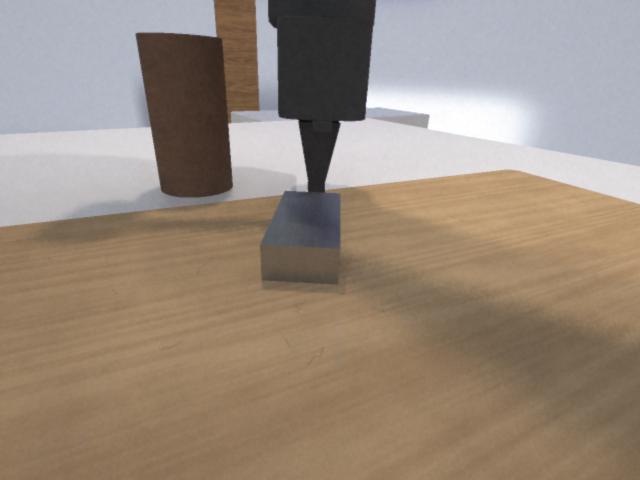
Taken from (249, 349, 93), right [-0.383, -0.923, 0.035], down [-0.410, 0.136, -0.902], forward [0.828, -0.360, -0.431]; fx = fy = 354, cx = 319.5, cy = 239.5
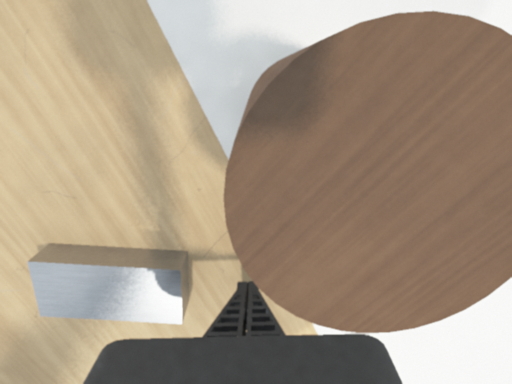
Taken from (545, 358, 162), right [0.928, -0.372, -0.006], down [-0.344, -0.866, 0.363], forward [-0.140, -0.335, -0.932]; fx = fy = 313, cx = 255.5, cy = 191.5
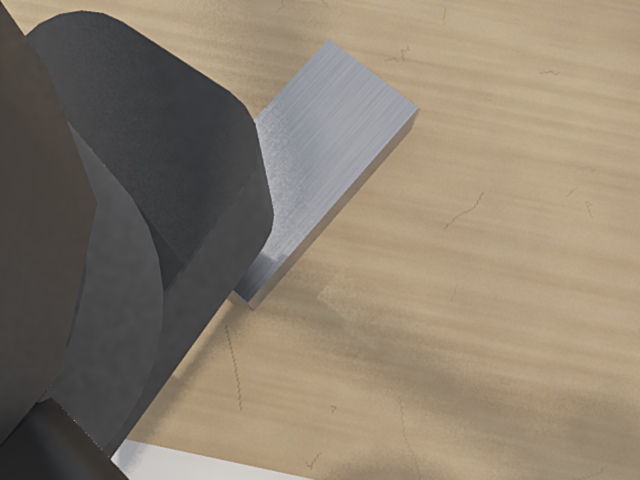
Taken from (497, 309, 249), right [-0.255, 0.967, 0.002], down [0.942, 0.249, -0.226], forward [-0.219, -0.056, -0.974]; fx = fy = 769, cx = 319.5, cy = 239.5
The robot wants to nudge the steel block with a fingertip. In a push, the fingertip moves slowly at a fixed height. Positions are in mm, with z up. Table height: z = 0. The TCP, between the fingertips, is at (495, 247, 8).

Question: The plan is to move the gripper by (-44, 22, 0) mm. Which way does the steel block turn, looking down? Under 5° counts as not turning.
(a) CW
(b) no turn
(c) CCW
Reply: b
